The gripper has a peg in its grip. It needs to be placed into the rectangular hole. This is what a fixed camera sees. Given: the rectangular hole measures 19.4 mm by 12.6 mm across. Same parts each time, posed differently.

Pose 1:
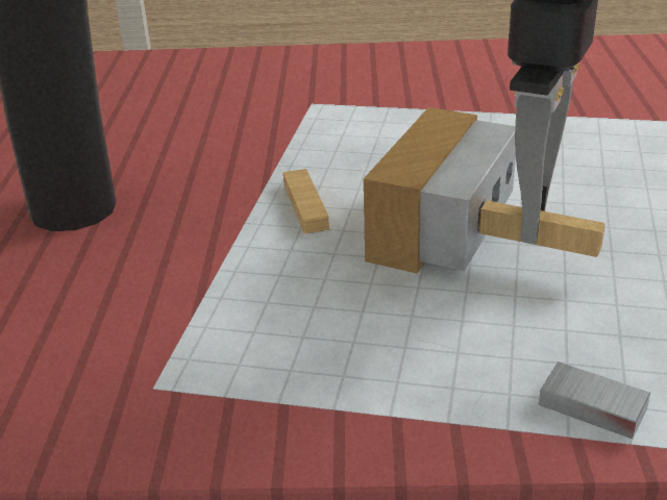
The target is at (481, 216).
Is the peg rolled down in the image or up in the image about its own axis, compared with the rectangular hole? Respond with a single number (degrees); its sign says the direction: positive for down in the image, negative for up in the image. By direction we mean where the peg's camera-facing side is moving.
0
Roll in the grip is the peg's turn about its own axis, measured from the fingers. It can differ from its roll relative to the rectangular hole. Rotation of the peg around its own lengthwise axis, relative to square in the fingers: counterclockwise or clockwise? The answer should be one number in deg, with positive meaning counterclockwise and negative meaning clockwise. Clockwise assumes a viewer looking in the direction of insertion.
0
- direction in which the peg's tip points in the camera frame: [-0.90, -0.21, 0.37]
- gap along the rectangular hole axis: 0.1 mm

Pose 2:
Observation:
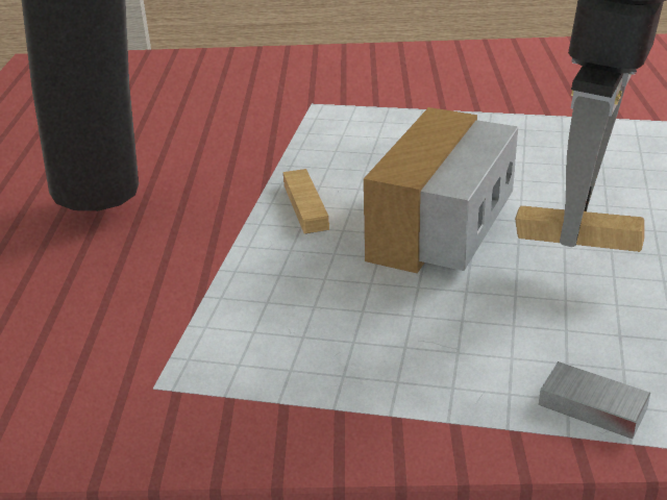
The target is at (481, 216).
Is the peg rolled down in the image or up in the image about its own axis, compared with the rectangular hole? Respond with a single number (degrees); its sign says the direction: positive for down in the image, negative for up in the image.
+17
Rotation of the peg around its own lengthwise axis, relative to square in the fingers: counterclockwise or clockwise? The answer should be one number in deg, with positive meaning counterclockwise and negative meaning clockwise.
+17
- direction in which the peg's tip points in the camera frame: [-0.90, -0.12, 0.42]
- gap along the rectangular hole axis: 24.4 mm

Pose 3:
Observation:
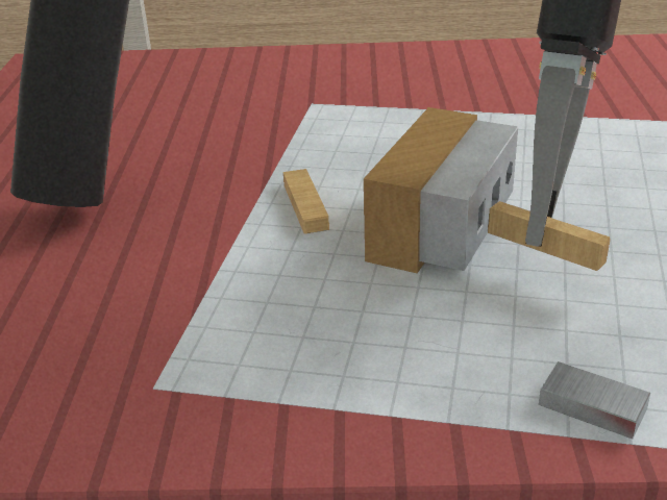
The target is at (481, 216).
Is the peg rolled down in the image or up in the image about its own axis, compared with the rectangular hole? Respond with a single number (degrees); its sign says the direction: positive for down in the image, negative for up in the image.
-3
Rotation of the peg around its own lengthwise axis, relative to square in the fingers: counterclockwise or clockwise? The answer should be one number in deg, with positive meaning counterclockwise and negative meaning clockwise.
+22
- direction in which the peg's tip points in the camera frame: [-0.78, -0.32, 0.53]
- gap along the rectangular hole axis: 7.5 mm

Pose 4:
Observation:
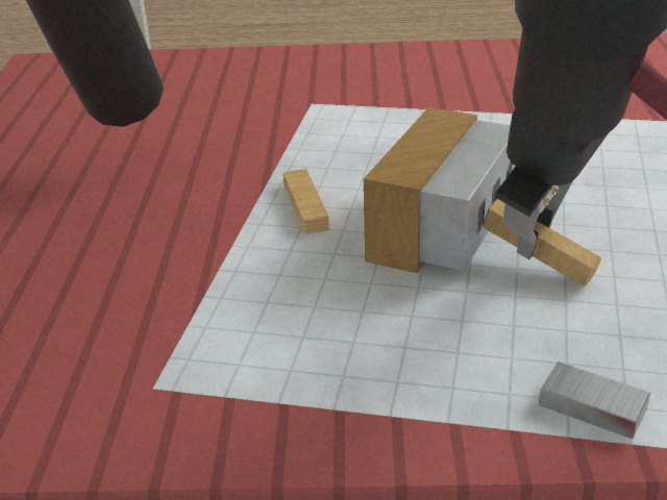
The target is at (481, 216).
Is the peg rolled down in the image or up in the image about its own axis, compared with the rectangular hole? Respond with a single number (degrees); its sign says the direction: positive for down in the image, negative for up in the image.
+12
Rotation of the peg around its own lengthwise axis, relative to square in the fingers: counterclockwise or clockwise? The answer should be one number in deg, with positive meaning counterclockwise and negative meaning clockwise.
-16
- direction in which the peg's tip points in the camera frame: [-0.80, -0.51, 0.32]
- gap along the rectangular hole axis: 3.2 mm

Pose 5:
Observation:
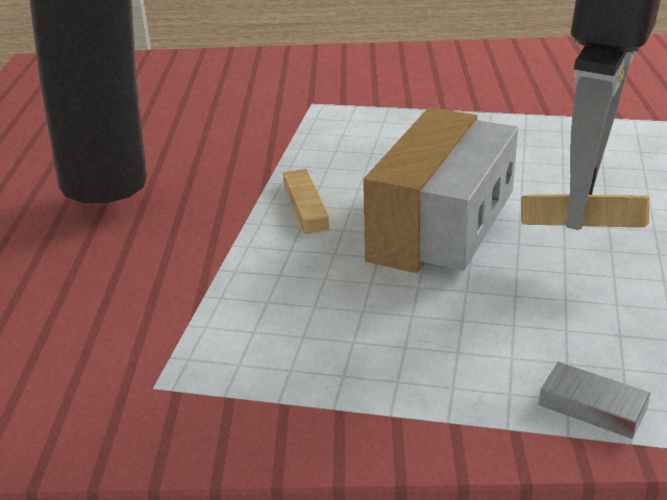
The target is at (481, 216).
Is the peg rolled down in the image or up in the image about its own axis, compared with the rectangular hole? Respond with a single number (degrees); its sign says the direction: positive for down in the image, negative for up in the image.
-21
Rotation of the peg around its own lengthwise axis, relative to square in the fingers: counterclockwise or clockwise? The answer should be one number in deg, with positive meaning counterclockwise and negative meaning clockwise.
-21
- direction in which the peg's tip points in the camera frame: [-0.88, -0.04, 0.47]
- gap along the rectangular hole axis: 25.1 mm

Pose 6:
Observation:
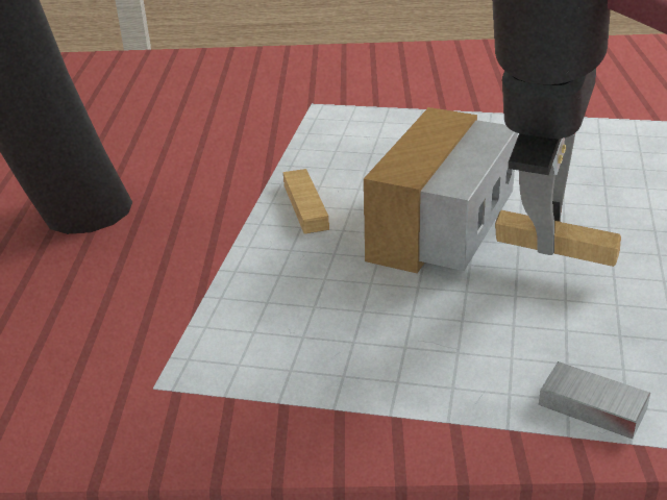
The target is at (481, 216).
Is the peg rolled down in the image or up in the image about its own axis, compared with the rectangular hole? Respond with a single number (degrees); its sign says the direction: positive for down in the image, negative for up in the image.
+21
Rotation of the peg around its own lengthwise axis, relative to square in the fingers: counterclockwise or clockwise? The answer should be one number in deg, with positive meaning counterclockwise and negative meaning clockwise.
0
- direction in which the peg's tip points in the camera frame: [-0.90, -0.22, 0.38]
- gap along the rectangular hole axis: 11.3 mm

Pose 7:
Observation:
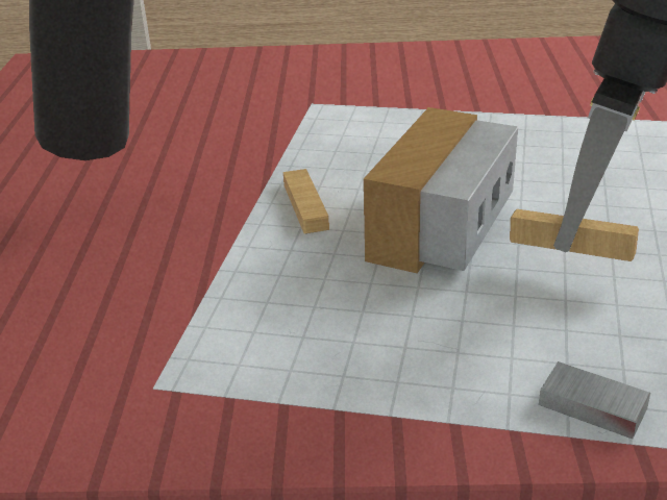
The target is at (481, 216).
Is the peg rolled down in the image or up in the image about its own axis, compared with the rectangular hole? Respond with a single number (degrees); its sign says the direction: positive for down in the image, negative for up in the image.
-2
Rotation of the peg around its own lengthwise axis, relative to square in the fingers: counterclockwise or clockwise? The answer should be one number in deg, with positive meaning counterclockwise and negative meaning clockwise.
-2
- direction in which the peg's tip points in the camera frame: [-0.90, -0.16, 0.40]
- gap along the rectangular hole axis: 21.2 mm

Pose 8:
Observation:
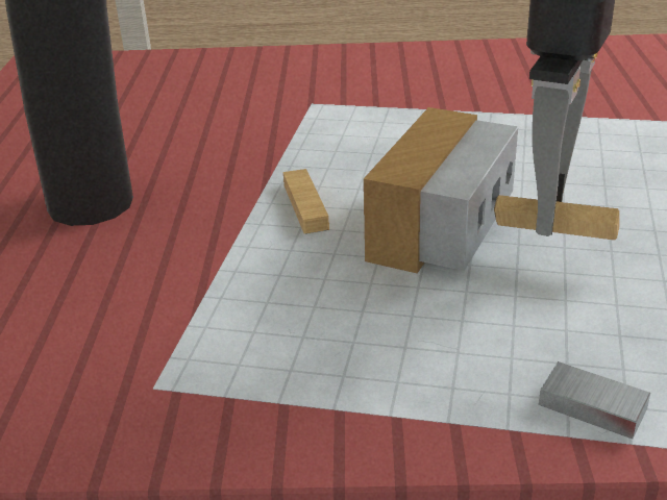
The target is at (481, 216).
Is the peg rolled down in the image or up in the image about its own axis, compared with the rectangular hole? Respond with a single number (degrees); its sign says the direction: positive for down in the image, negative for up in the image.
+28
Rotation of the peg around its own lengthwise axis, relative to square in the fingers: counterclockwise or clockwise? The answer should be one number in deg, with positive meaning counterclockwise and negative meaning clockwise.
+28
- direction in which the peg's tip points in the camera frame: [-0.92, -0.14, 0.38]
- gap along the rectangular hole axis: 7.5 mm
